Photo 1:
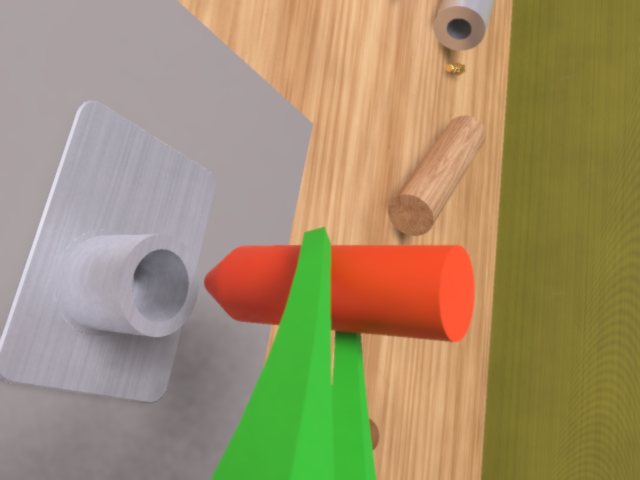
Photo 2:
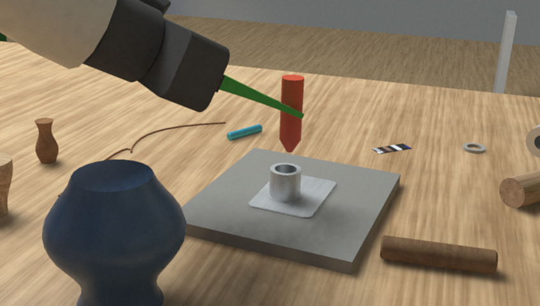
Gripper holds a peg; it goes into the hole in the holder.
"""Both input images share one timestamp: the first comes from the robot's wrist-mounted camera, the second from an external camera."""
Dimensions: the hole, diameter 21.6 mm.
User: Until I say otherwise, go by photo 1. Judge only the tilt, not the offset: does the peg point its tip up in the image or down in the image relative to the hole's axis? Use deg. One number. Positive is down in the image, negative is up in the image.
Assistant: 0
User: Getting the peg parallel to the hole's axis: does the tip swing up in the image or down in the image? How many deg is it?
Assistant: 0°
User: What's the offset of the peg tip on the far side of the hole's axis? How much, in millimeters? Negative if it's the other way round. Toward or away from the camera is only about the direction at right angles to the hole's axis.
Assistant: 2.7
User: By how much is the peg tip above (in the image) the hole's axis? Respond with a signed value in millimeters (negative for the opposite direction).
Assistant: 1.8
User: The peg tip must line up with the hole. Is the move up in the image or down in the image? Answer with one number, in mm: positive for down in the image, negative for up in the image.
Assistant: 1.8
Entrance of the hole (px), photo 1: (161, 285)
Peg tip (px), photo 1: (212, 281)
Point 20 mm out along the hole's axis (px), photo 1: (210, 288)
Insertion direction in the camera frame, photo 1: [-0.83, 0.01, 0.56]
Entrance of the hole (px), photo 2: (285, 168)
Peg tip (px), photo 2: (289, 151)
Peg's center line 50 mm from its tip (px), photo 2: (291, 101)
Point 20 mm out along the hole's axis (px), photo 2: (286, 149)
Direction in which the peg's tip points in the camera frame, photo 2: [-0.03, 0.93, 0.37]
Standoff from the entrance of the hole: 17.9 mm
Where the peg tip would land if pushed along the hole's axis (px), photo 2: (288, 168)
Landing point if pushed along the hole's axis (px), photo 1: (169, 279)
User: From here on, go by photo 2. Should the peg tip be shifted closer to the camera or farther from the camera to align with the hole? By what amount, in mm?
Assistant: Closer, 1.5 mm
